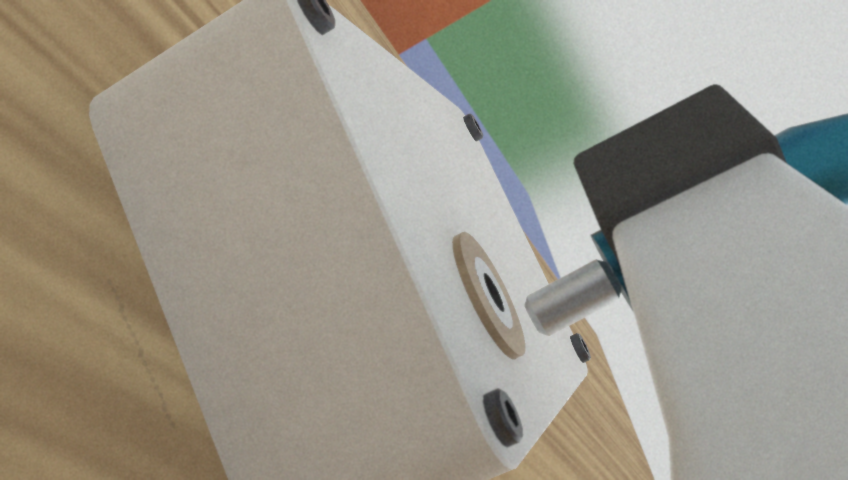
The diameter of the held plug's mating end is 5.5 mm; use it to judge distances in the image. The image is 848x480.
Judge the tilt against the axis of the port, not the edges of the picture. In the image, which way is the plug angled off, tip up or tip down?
Tip down
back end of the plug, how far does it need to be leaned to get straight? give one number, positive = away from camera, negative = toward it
-6°
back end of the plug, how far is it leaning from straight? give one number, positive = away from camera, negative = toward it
+6°
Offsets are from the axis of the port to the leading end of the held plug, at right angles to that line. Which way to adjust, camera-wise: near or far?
Far.
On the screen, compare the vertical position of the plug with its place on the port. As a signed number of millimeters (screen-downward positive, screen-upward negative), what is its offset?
+5.2 mm
